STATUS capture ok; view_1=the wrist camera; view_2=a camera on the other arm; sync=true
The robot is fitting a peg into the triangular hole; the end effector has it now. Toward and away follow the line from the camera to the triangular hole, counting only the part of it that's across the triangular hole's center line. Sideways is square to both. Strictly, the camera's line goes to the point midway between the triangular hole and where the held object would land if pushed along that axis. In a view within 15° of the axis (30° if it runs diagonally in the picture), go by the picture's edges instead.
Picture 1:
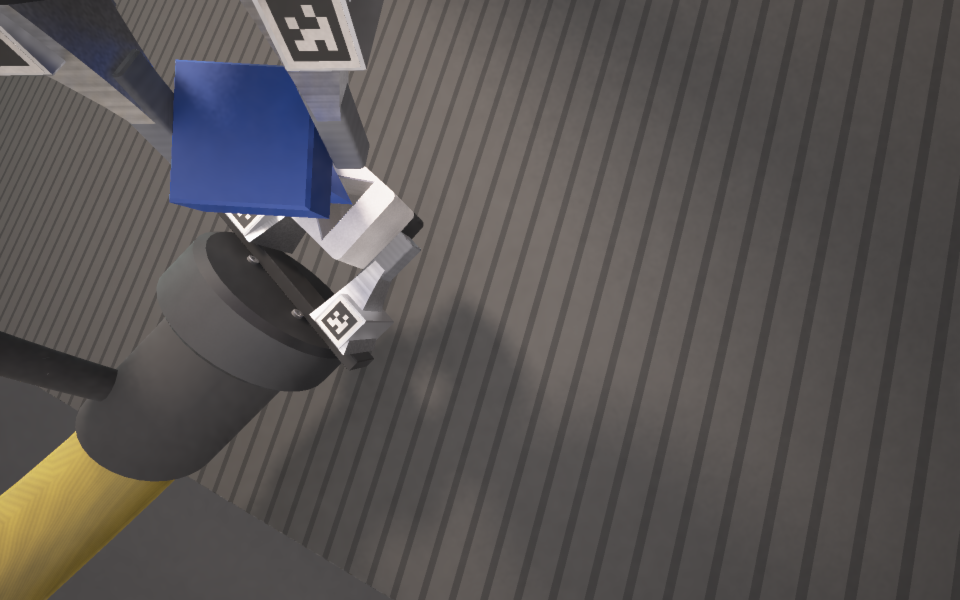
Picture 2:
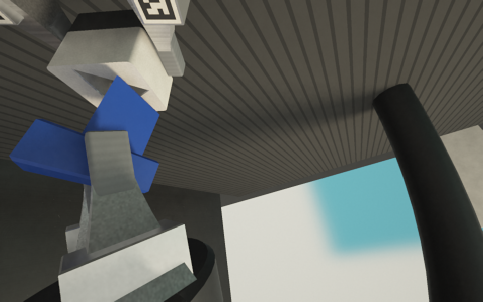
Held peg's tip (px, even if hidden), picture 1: [318, 181]
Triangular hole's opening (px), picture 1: [333, 197]
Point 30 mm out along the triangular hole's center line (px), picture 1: [282, 162]
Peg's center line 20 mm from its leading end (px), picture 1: [290, 164]
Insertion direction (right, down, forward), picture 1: [0.13, 0.10, 0.99]
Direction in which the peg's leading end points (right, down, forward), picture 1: [0.01, -0.02, 1.00]
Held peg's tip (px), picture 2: [128, 95]
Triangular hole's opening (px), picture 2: [115, 91]
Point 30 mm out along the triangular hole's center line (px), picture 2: [96, 143]
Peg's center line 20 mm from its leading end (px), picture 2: [111, 129]
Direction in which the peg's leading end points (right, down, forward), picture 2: [0.17, -0.90, 0.39]
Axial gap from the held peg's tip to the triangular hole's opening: 2.6 mm
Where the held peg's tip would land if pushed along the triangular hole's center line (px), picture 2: [130, 92]
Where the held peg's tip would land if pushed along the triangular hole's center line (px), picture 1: [321, 184]
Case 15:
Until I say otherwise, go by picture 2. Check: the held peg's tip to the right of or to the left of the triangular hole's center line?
Right
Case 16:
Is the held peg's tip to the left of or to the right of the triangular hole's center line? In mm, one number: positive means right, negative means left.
5.9
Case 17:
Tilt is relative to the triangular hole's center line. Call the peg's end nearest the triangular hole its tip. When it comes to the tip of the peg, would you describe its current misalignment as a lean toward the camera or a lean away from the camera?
Toward
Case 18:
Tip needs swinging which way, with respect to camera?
Away from the camera.
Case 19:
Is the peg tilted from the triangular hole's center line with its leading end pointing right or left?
Right
